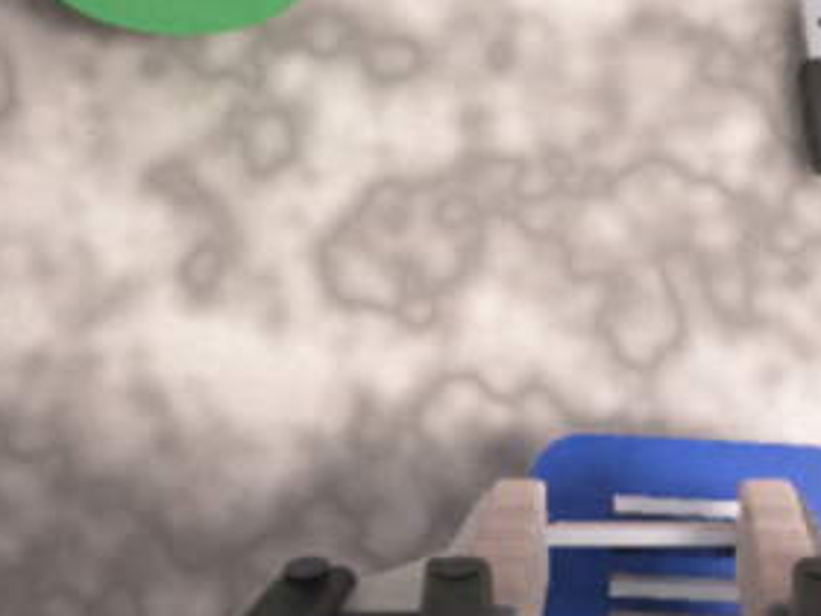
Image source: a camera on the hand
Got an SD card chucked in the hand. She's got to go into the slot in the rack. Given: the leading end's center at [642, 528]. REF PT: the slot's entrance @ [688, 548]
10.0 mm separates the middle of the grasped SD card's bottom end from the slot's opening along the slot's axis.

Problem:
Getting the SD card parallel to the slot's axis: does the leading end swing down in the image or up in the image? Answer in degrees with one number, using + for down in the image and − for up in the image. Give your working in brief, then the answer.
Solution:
Leading end at [642, 528]
30 mm back along its center line: [642, 535]
If it were straight, that would be at [647, 526]
The difference has a component of 8.9 px down in the image
At about 8.24 px/mm, that's 8.9 / 8.24 = 1.1 mm
Its tail end leans asin(1.1 / 30) = 2° that way, so its leading end points up in the image
Answer: +2

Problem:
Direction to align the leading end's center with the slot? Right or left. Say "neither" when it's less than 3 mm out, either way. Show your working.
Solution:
Leading end at [642, 528], slot at [688, 548]
Gap along the axis ≈ 10.0 mm
Pushed straight in, it lands at [640, 528]
Its miss has a component of 48.0 px left
Scale that way ≈ 6.34 px/mm
Offset = 48.0 / 6.34 = 7.6 mm
Answer: right

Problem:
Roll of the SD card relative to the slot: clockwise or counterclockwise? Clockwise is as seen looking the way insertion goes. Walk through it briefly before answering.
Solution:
Across its leading end, its midline runs from [561, 528] to [722, 528]
Matched to the slot, that would run from [561, 524] to [722, 532]
So it's rolled about 3° counterclockwise
Answer: counterclockwise

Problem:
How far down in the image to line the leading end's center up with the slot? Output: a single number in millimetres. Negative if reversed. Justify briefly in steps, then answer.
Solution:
Leading end at [642, 528], slot at [688, 548]
Gap along the axis ≈ 10.0 mm
Pushed straight in, it lands at [640, 528]
Its miss has a component of 19.4 px up in the image
Scale that way ≈ 6.35 px/mm
Offset = 19.4 / 6.35 = 3.1 mm
Answer: +3.1
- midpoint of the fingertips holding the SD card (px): [642, 530]
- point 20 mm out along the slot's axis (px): [697, 550]
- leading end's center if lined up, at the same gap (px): [693, 549]
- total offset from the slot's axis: 8.2 mm
